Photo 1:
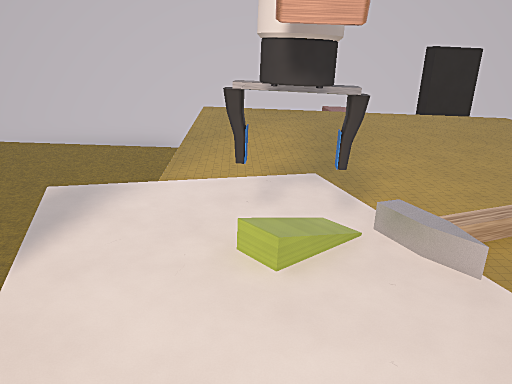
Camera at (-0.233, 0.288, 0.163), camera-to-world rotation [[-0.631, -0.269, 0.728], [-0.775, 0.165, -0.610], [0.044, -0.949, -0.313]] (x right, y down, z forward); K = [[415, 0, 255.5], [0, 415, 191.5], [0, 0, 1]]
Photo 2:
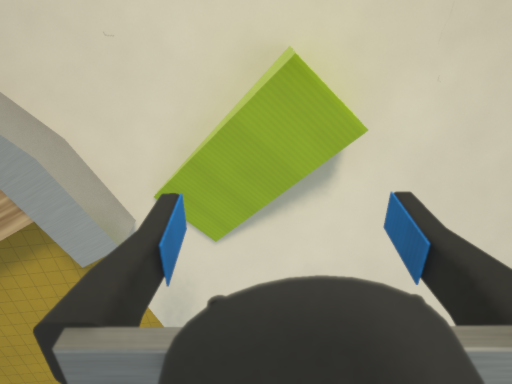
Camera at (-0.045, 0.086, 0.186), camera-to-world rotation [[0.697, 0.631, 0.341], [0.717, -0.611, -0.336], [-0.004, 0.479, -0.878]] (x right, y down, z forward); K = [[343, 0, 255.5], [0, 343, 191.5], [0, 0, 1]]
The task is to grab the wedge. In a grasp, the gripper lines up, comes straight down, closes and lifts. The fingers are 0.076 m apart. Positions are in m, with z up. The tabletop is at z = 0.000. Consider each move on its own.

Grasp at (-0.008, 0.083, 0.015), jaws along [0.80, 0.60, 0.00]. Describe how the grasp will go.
It slips out as the fingers close.

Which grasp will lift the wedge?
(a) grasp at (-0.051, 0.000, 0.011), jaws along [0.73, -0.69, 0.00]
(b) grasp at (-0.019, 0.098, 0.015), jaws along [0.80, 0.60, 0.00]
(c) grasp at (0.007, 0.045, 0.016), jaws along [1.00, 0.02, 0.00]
(c)

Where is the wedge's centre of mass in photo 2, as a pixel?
(267, 143)

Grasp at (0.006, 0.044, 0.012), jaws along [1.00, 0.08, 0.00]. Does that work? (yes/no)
yes

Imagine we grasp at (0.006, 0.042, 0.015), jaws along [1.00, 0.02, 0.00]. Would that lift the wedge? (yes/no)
yes

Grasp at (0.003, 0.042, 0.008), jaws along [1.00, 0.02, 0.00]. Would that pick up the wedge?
Yes.
